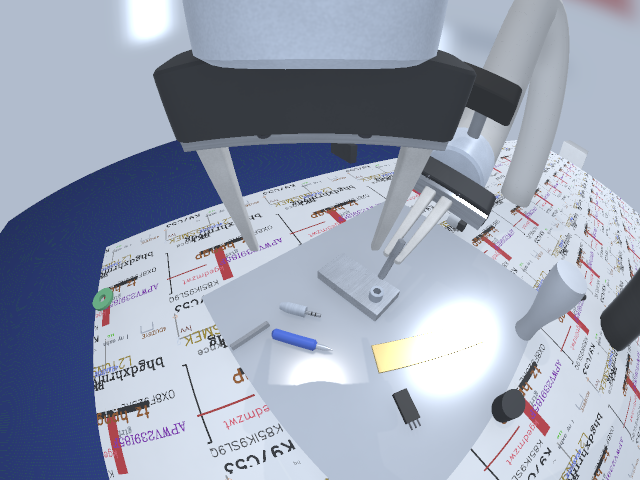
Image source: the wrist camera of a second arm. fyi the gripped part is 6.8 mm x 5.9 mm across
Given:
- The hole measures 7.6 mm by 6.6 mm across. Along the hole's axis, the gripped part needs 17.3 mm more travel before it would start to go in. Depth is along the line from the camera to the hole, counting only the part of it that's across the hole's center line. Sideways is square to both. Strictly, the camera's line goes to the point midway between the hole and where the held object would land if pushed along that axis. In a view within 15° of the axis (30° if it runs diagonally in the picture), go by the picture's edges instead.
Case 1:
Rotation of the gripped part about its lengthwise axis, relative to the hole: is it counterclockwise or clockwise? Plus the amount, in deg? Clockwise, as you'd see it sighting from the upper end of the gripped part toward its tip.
Unclear from this view: probably between 10 degrees clockwise and 29 degrees counterclockwise. I'd look again from closer, or from another side.

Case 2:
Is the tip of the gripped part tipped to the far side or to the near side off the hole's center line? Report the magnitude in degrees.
11 degrees to the near side

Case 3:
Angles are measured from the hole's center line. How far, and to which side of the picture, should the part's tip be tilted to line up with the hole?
13° to the right

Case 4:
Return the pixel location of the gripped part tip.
(380, 277)

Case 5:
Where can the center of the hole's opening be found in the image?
(377, 291)

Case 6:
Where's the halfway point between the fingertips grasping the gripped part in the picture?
(390, 258)

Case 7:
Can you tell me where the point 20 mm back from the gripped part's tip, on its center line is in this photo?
(391, 259)

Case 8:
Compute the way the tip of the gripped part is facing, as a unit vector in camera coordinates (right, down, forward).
[-0.28, 0.78, 0.56]

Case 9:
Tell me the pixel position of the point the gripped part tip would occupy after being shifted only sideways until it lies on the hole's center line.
(380, 278)

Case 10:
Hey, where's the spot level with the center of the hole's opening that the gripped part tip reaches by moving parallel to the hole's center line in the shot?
(377, 289)

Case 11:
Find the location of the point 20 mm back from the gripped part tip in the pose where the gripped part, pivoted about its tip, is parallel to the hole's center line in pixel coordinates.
(385, 260)
